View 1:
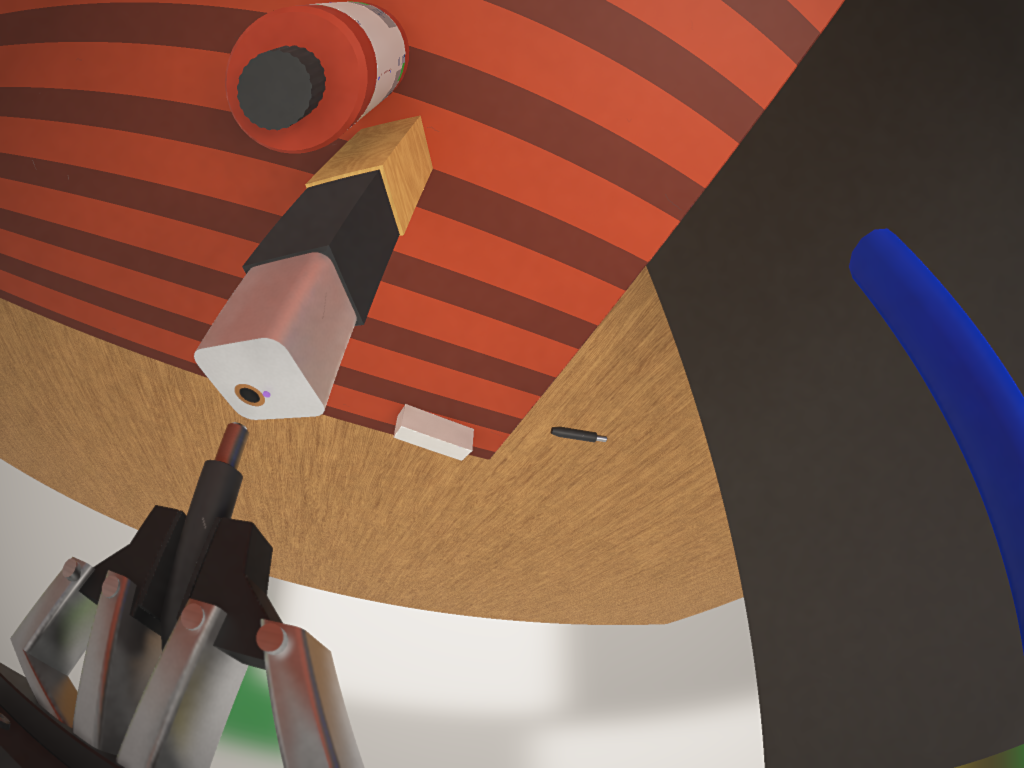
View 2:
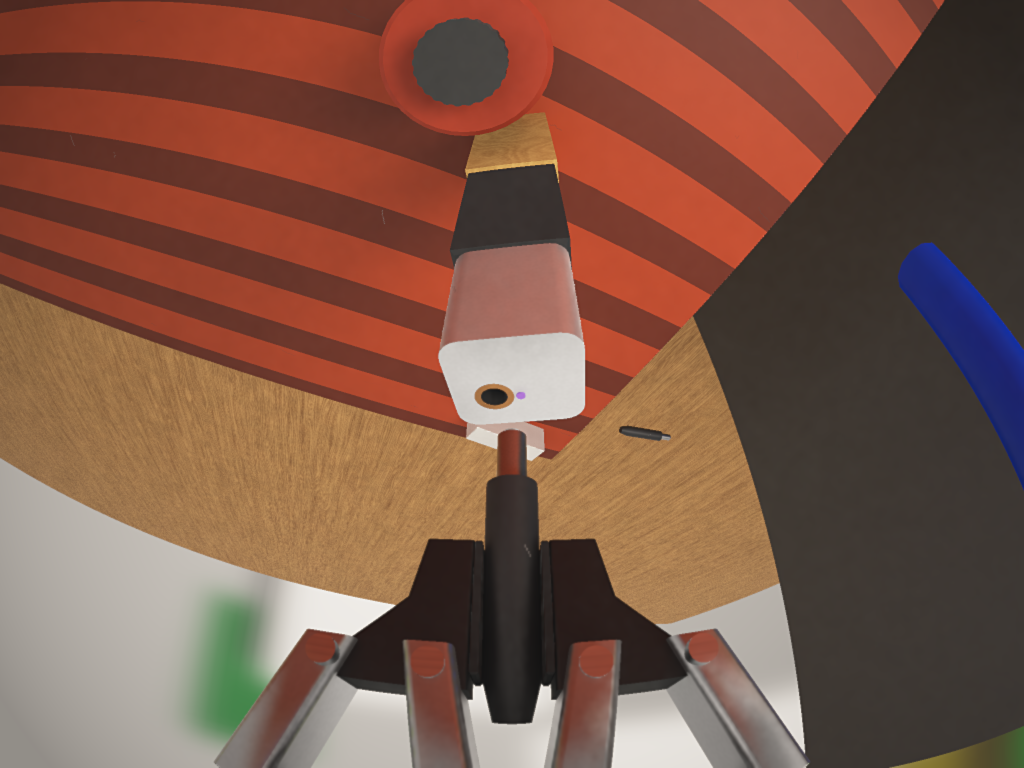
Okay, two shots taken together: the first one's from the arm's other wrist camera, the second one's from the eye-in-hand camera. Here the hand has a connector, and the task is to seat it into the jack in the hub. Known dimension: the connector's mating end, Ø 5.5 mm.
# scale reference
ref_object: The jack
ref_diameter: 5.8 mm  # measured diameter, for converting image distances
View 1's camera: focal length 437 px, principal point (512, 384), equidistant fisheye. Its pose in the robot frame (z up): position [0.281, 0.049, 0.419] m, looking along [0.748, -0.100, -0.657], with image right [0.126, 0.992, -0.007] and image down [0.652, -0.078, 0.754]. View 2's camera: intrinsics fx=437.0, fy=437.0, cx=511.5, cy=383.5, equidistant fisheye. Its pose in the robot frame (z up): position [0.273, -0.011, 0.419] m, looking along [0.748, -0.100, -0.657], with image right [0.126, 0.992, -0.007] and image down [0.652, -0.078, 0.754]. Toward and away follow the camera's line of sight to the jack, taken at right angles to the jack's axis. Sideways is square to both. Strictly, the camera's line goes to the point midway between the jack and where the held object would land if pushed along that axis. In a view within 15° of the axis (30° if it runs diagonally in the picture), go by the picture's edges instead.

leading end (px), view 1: (239, 427)
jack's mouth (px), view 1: (249, 395)
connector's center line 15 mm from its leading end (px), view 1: (218, 487)
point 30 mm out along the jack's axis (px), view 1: (205, 505)
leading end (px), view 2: (512, 433)
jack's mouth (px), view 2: (494, 396)
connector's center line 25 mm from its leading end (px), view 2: (512, 561)
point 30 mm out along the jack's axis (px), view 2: (489, 529)
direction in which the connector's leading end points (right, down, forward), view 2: [0.00, -0.78, 0.63]
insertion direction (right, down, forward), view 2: [0.01, -0.75, 0.66]
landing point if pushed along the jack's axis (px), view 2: (512, 387)
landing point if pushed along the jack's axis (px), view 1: (256, 386)

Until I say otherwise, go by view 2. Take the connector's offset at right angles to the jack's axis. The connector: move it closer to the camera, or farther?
Farther

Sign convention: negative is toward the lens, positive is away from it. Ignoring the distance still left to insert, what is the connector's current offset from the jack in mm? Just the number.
-3.3

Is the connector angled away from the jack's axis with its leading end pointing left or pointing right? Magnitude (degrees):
0°

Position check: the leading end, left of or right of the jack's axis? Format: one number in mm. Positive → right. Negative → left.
3.7

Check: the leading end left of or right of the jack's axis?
right

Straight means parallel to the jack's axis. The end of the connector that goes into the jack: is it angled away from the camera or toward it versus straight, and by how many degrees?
Toward the camera, 2°

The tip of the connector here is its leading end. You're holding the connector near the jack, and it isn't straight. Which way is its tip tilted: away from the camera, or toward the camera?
toward

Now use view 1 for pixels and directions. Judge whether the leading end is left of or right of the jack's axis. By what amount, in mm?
0.8 mm right

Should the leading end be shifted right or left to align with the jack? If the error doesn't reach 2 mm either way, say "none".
none
